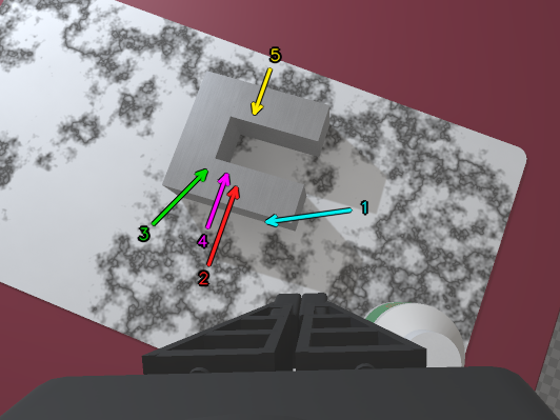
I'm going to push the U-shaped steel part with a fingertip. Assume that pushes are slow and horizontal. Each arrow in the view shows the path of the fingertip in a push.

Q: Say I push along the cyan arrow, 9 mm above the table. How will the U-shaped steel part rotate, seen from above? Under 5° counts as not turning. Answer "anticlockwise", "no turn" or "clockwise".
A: clockwise

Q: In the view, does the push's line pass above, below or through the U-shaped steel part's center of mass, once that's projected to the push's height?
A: Below it
